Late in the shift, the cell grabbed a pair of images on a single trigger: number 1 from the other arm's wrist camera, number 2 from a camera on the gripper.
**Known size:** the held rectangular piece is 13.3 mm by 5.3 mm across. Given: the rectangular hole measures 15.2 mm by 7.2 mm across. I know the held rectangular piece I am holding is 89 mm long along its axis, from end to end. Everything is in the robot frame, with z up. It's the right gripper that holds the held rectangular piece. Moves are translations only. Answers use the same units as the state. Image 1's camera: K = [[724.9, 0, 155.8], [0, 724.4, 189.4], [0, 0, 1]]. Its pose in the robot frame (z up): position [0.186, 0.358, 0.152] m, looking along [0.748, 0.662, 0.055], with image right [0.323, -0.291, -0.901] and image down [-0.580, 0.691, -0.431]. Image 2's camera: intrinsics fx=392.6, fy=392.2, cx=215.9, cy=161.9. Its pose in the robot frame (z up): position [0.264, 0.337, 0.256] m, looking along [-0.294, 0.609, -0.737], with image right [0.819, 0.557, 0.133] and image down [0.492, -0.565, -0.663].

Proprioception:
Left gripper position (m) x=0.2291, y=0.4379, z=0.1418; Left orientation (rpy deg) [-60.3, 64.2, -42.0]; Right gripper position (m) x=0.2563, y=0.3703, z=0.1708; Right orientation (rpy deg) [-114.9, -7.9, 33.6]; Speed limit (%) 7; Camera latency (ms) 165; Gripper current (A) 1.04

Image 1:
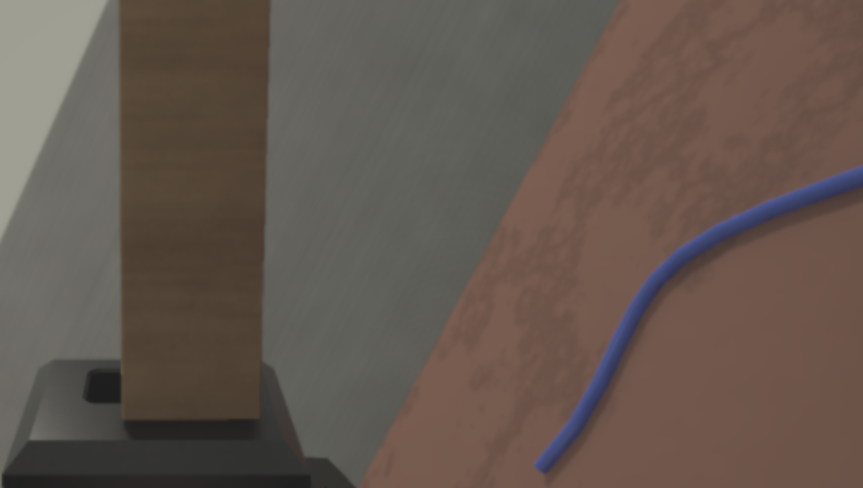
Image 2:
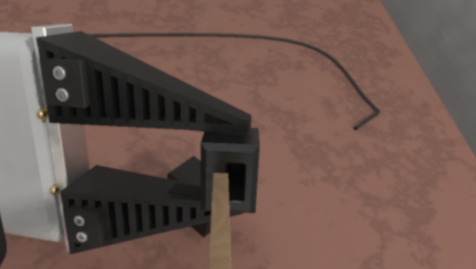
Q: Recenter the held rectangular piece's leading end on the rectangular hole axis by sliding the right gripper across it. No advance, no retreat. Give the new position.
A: x=0.2597, y=0.3737, z=0.1742

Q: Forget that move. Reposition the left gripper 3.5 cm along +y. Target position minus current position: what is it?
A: x=0.0000, y=0.0350, z=0.0000

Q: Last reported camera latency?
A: 165 ms
